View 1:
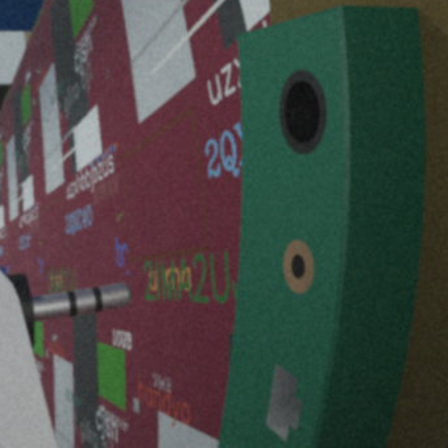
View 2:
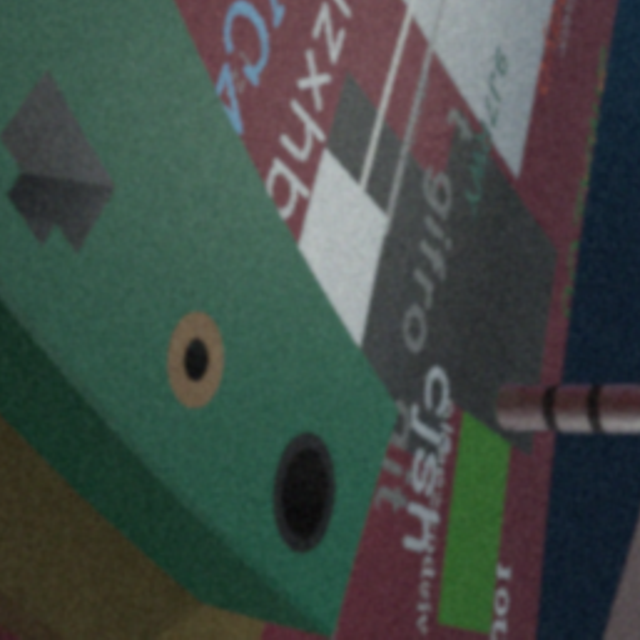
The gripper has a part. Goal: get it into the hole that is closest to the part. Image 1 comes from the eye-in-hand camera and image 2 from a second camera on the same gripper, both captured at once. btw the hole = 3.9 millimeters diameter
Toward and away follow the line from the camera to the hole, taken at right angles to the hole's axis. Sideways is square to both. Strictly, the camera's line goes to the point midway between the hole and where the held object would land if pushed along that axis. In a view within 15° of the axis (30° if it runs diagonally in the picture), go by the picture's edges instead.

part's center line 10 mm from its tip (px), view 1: (57, 305)
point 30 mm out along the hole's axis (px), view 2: (516, 407)

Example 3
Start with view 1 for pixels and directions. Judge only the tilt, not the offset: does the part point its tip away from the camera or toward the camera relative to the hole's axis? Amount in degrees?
toward, 3°

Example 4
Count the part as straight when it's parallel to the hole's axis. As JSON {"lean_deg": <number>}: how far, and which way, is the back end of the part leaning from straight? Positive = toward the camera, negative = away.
{"lean_deg": -3}

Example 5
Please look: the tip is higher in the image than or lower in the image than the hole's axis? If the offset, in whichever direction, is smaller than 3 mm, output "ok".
ok
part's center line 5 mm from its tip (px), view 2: (560, 408)
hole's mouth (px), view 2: (196, 359)
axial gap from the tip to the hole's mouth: 29 mm
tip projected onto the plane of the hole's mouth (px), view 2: (195, 359)
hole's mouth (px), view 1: (298, 266)
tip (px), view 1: (128, 293)

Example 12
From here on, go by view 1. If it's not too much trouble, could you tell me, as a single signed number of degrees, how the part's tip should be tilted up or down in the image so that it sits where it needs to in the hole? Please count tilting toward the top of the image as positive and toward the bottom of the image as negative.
-4°

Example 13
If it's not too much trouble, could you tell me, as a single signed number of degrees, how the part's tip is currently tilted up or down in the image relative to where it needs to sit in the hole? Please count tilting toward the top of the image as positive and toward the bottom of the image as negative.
+4°
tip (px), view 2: (499, 406)
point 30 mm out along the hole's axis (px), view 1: (119, 294)
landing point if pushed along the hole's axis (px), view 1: (298, 266)
